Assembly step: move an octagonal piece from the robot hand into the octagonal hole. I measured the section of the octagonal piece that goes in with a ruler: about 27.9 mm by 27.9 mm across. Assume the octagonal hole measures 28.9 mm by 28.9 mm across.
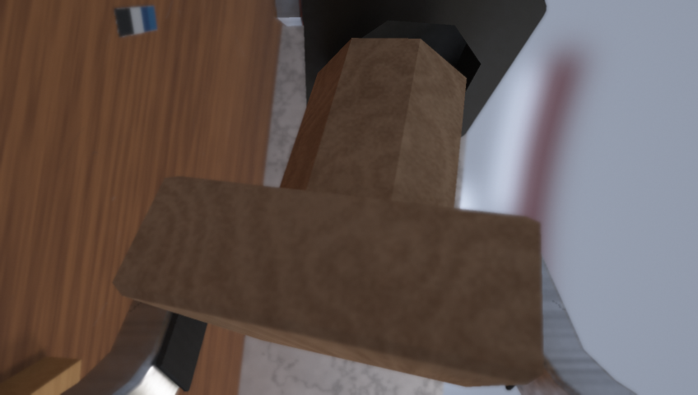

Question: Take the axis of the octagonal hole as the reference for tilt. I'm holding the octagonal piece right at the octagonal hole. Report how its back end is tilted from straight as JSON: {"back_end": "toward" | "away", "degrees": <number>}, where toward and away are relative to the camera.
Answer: {"back_end": "toward", "degrees": 4}
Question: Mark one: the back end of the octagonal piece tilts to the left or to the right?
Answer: left
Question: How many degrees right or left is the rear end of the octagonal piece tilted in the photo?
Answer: 12° left.
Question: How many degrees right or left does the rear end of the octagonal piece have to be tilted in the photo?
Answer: 12° right.
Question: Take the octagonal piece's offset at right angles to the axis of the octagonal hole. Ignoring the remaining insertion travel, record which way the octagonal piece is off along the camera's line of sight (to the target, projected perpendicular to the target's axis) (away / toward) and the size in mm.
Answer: Toward, 2 mm
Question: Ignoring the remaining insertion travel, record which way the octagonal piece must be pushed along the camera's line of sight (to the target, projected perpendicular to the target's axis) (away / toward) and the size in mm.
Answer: Away, 2 mm
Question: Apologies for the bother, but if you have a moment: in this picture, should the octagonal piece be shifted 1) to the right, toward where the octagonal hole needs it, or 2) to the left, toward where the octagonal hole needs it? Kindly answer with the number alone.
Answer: 1
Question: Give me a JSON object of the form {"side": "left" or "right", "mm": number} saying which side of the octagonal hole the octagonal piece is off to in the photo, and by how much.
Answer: {"side": "left", "mm": 3}
